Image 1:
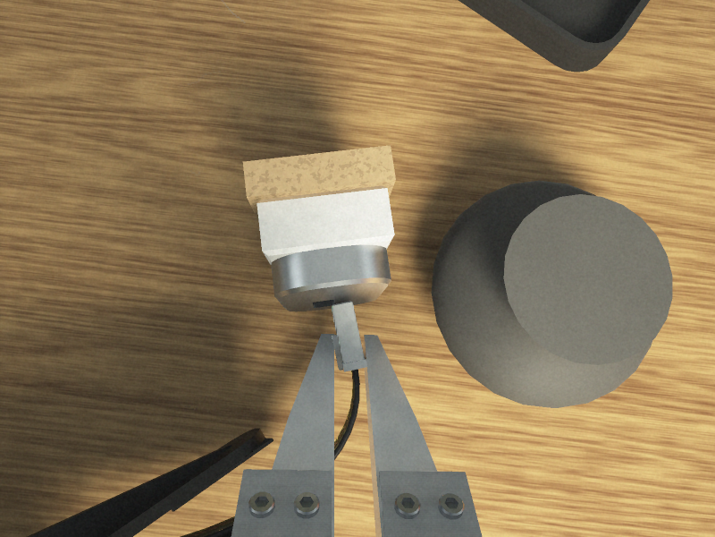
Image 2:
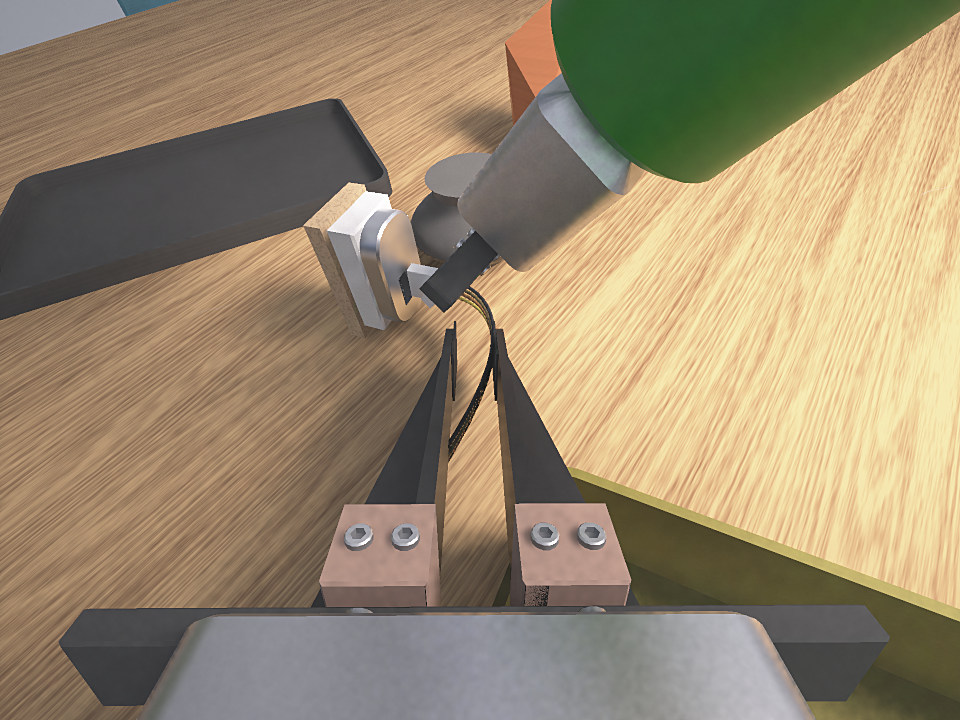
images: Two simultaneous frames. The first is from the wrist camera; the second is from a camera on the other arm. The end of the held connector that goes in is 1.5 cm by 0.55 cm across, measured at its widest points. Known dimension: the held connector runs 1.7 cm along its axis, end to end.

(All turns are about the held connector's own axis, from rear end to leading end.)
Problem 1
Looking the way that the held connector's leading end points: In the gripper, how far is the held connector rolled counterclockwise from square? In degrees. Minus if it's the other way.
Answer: 0
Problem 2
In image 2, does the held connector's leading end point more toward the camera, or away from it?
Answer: Away
